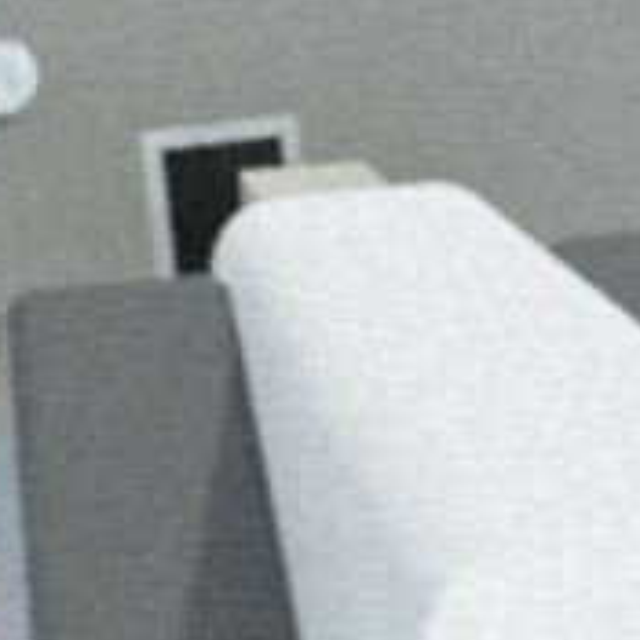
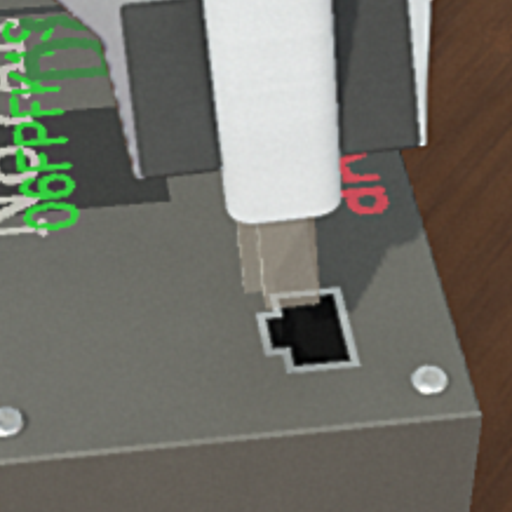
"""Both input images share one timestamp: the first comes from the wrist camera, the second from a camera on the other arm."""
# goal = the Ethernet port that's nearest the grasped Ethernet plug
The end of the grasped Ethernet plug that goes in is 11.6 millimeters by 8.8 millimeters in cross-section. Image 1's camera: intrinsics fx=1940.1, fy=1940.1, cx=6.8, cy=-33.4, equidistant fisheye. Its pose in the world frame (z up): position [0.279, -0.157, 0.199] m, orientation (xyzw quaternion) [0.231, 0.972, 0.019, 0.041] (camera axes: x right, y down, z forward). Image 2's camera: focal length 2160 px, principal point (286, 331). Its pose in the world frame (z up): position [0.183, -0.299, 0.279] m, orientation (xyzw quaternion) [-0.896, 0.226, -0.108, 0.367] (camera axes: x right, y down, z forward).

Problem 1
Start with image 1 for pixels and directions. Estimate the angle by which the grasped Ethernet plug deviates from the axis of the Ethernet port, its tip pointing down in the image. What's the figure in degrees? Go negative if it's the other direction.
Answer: -1
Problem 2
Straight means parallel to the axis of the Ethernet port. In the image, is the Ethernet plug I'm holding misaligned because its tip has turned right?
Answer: No
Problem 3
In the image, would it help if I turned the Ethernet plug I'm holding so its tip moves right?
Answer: Yes
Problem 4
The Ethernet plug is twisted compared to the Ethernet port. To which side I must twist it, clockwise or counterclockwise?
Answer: Counterclockwise
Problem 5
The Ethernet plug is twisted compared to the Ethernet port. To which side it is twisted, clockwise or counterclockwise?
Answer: Clockwise
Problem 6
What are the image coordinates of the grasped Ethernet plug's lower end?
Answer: (306, 271)
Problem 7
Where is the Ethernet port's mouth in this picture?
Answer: (231, 242)
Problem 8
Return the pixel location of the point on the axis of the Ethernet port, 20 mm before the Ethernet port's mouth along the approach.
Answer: (249, 322)
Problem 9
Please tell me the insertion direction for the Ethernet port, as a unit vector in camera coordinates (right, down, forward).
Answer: [0.07, -0.06, 1.00]
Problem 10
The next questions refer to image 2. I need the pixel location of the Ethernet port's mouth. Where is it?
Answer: (314, 329)
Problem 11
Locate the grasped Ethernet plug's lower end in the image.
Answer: (287, 275)
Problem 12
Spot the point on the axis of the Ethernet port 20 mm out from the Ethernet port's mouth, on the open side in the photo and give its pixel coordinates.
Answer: (320, 211)
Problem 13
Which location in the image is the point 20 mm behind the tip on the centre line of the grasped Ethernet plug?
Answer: (277, 148)
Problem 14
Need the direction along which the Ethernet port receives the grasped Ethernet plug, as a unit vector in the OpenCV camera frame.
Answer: [-0.03, 0.71, 0.71]
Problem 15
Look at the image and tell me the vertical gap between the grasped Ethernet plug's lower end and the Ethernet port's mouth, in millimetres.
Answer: 10
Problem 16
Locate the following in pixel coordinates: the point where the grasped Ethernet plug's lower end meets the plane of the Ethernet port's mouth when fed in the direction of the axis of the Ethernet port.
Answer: (285, 331)
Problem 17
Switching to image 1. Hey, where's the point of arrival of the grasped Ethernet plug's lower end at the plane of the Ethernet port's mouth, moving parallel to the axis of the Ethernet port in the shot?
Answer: (293, 236)
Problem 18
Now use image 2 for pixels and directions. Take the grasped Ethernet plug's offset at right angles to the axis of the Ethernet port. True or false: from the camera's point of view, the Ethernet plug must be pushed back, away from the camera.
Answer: True
